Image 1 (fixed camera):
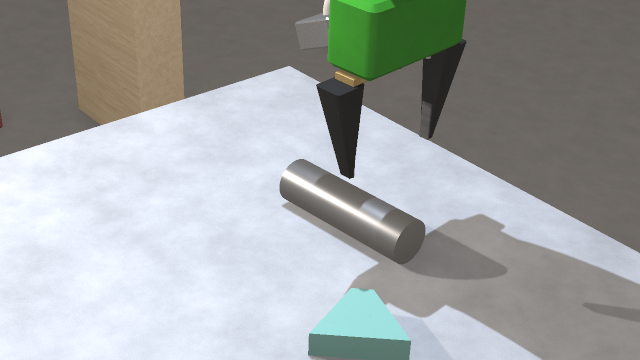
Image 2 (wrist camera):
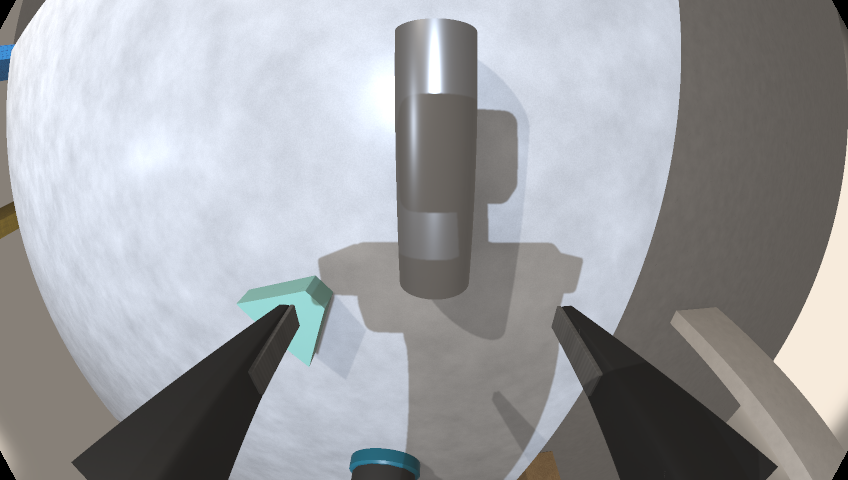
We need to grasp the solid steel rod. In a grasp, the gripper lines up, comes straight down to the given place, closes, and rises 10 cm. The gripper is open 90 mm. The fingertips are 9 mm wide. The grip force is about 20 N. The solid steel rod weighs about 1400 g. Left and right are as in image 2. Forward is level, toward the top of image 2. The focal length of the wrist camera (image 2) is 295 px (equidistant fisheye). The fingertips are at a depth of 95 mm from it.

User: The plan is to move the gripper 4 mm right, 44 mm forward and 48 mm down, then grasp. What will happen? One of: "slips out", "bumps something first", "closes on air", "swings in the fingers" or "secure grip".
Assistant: closes on air

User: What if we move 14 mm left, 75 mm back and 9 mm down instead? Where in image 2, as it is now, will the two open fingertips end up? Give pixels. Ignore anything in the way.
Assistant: [315, 413] and [485, 419]

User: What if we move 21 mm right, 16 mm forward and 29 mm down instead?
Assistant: [365, 243] and [579, 243]
